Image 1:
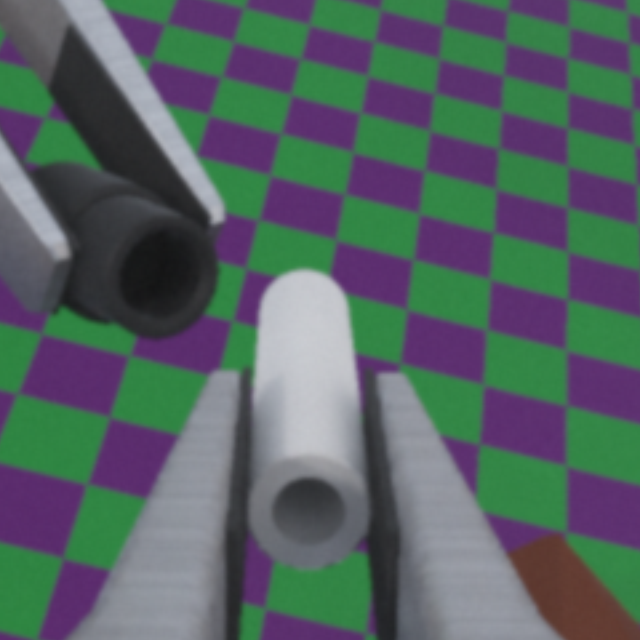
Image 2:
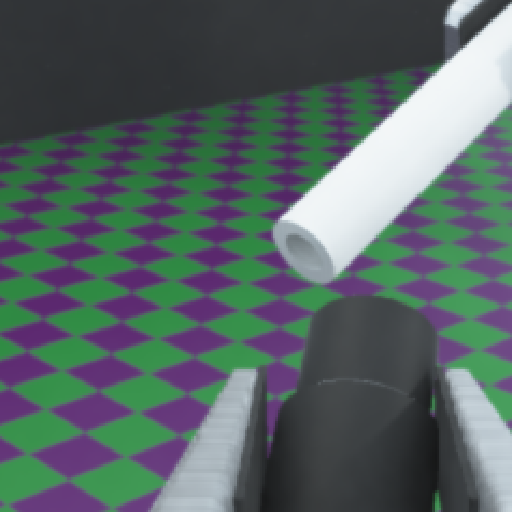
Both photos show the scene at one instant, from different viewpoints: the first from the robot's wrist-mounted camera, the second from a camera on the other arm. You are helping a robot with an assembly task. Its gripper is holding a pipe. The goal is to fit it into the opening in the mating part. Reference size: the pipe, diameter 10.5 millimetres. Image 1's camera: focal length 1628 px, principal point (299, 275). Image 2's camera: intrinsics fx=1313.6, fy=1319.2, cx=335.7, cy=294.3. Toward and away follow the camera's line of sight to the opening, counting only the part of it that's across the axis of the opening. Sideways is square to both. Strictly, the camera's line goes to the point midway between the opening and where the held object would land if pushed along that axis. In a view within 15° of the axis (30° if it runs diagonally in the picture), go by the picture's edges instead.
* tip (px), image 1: (304, 313)
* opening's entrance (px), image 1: (164, 277)
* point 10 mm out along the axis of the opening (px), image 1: (201, 296)
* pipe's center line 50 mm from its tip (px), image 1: (307, 453)
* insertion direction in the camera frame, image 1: [-0.51, -0.22, 0.83]
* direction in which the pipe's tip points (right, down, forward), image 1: [0.00, -0.23, 0.97]
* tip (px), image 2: (303, 252)
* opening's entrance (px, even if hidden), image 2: (373, 336)
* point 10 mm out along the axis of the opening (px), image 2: (382, 274)
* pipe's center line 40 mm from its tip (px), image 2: (477, 84)
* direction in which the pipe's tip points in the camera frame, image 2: [-0.62, 0.62, -0.47]
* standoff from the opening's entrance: 15 mm
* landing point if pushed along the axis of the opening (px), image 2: (284, 342)
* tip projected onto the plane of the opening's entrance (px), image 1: (242, 285)

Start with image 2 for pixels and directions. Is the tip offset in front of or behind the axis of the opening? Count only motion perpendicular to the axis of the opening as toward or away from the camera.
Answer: behind

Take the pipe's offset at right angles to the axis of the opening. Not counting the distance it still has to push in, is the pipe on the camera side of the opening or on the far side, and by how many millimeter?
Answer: On the far side, 4 mm.

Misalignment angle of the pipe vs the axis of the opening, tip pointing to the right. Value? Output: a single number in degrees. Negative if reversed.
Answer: -30

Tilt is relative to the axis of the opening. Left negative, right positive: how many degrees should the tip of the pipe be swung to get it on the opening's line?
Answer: 30°

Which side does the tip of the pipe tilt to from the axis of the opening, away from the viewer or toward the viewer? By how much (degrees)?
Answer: away, 7°

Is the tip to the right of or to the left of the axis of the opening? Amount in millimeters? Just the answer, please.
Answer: left, 11 mm

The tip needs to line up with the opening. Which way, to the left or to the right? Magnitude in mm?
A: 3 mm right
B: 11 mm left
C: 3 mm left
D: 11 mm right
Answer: D

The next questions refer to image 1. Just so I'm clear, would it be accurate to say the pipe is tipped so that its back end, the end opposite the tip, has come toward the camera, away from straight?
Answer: Yes

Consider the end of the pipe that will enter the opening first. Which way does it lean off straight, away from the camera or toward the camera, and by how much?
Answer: Away from the camera, 28°
